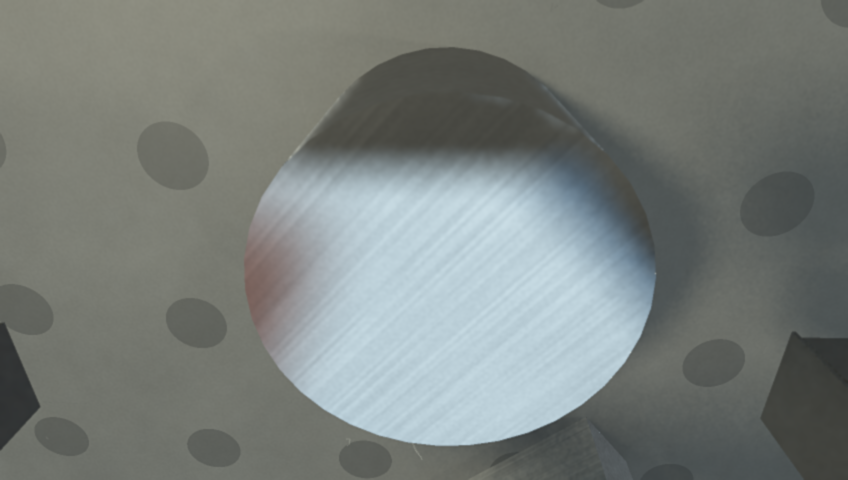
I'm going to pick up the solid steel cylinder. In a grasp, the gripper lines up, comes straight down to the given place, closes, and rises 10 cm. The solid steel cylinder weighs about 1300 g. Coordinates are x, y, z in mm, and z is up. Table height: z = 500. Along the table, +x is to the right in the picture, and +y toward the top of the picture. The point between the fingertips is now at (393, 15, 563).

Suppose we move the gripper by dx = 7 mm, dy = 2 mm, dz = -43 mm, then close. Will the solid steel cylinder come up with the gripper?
Yes

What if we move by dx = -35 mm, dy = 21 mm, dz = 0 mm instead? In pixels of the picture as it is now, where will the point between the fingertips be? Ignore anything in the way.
(112, 234)

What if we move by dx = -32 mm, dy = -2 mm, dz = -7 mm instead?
(194, 349)

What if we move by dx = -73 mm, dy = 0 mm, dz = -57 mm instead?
(106, 207)

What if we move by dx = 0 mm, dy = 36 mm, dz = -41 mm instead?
(405, 62)

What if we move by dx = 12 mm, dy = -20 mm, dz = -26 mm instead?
(465, 363)

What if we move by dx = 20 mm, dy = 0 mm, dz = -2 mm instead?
(531, 366)
